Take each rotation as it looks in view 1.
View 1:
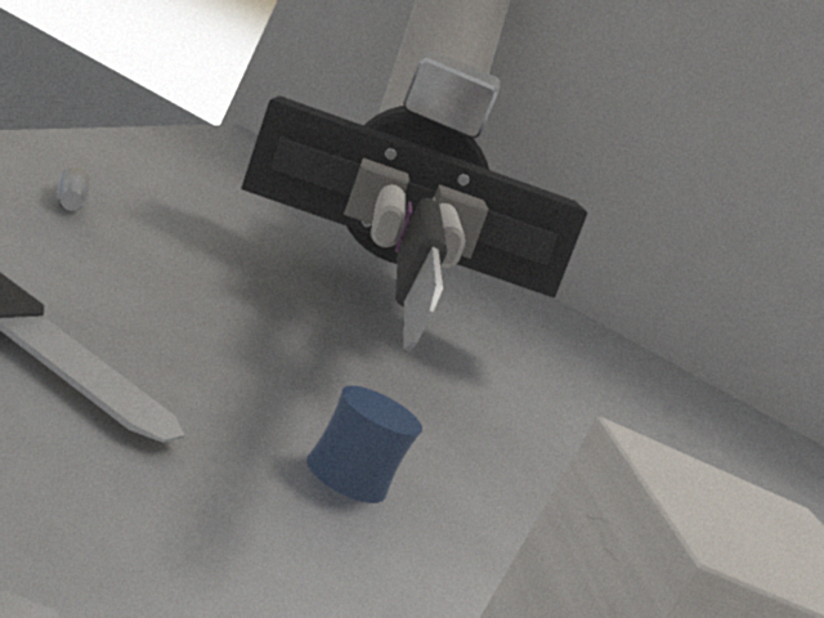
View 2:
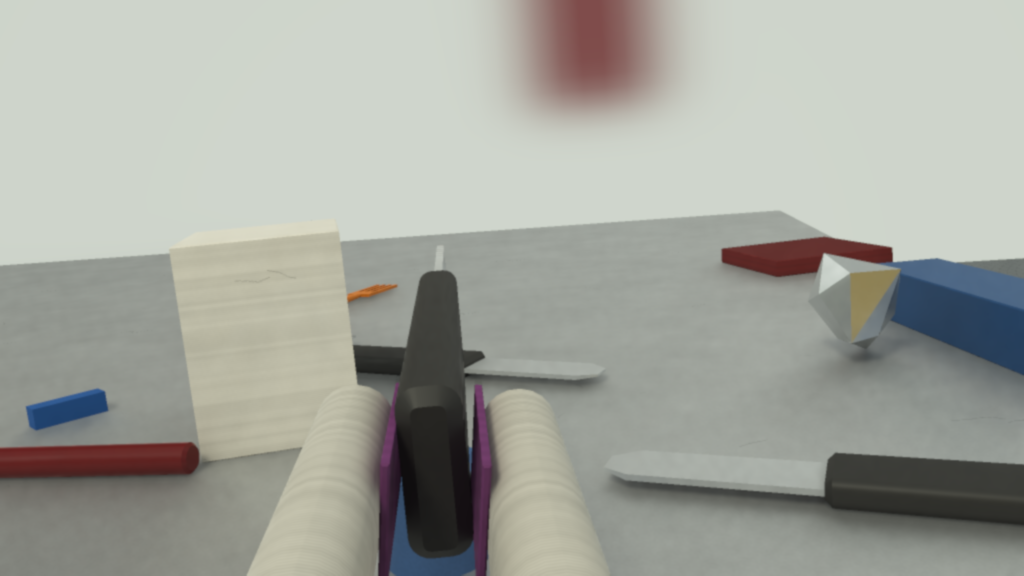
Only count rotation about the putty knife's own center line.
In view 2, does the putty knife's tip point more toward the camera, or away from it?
Away
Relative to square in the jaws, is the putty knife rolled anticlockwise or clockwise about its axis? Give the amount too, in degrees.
Clockwise, 7°
